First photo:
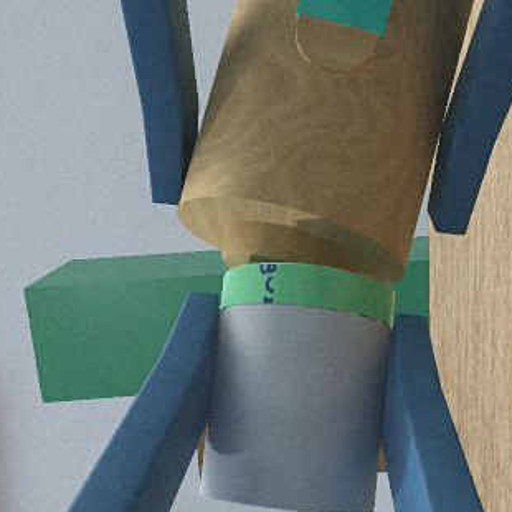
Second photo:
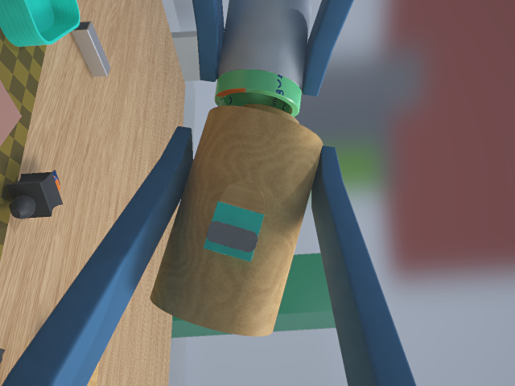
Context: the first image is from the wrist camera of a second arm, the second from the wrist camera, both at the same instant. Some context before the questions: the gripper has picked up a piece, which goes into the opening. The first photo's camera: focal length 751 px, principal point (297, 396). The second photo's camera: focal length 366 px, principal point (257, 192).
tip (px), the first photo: (282, 276)
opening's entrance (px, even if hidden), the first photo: (309, 285)
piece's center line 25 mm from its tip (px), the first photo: (314, 157)
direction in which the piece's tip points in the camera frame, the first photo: [-0.25, 0.96, -0.08]
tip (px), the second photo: (269, 117)
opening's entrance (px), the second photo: (256, 107)
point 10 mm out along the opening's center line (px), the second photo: (253, 132)
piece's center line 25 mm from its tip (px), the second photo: (251, 177)
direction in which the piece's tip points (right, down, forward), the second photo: [0.28, -0.95, 0.12]
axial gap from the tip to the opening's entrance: 2 mm
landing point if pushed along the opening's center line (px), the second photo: (270, 112)
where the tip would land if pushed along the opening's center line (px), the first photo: (281, 286)
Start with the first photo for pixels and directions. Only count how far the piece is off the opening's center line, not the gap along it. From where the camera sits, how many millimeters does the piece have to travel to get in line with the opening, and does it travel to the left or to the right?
5 mm, to the right
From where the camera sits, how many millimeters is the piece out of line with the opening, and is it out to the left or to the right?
5 mm, to the left
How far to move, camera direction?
4 mm toward the camera.
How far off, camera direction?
4 mm too far from the camera.
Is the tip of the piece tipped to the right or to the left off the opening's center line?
left
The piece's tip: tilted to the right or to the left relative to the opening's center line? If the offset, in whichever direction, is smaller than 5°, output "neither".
left
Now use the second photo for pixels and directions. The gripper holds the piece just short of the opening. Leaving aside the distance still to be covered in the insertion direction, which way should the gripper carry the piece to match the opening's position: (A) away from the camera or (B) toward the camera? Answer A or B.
B
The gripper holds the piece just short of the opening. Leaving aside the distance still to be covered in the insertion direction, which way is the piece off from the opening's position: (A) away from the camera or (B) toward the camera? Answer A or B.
A
